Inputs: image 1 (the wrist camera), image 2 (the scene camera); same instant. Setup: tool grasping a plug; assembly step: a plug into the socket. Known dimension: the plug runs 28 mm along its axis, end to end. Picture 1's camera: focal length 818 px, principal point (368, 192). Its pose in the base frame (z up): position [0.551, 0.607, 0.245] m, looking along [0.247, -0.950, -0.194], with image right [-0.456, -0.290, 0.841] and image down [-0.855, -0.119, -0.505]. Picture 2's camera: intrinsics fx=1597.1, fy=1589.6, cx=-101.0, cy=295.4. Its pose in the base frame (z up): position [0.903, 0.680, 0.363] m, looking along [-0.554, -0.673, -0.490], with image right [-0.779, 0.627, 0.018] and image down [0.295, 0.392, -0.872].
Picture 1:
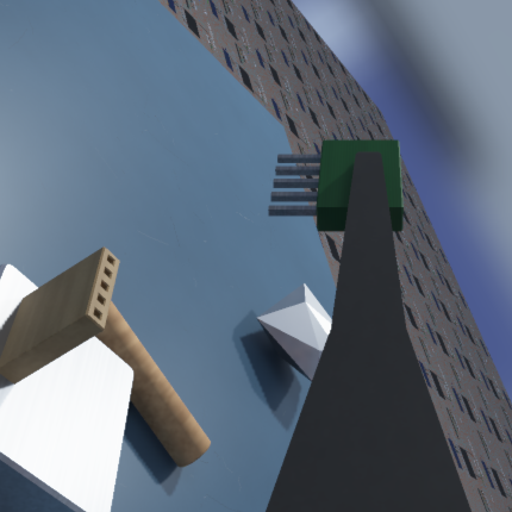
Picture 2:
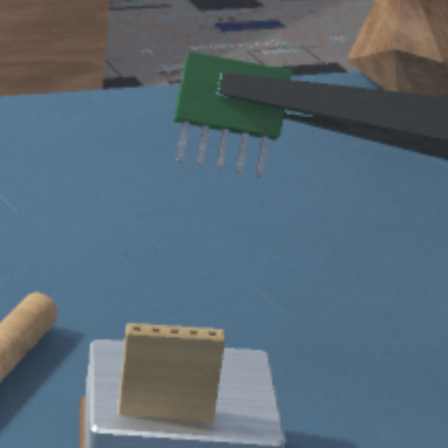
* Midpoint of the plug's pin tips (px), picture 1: (273, 183)
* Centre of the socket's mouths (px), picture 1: (104, 285)
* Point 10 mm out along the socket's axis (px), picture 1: (138, 265)
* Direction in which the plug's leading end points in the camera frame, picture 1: [-1.00, 0.00, 0.00]
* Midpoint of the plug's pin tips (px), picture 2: (218, 168)
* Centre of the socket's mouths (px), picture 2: (175, 330)
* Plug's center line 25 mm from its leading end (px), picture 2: (236, 72)
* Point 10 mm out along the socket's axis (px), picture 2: (179, 298)
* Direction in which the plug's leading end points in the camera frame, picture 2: [-0.19, 0.98, -0.04]
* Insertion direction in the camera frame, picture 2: [-0.02, 0.87, 0.49]
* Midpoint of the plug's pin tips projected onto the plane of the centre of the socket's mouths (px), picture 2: (197, 336)
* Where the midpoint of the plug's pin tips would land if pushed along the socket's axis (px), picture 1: (93, 294)
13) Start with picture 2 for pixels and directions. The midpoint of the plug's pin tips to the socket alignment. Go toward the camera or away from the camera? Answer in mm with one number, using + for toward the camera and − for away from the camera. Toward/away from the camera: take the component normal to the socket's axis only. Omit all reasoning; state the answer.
-1.7
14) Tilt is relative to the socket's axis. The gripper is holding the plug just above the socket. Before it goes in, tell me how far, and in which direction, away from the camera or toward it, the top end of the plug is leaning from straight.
32.6 degrees, away from the camera
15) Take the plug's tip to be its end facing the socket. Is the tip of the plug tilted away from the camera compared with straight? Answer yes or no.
no
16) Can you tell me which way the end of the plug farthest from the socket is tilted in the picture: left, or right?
Right
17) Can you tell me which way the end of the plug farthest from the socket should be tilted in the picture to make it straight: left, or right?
Left
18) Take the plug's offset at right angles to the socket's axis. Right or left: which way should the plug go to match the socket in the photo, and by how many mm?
Left, 5.9 mm
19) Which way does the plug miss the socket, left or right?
right
